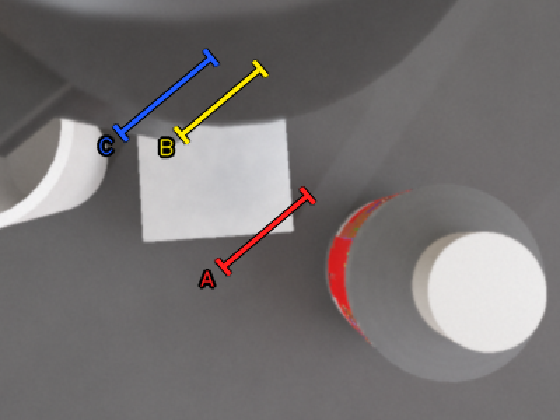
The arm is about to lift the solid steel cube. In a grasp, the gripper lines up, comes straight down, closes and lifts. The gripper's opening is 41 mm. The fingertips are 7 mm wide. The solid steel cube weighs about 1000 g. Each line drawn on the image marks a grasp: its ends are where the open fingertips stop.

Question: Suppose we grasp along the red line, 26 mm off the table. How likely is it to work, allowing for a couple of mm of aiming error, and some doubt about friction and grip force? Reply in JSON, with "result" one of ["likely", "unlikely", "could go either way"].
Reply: {"result": "unlikely"}
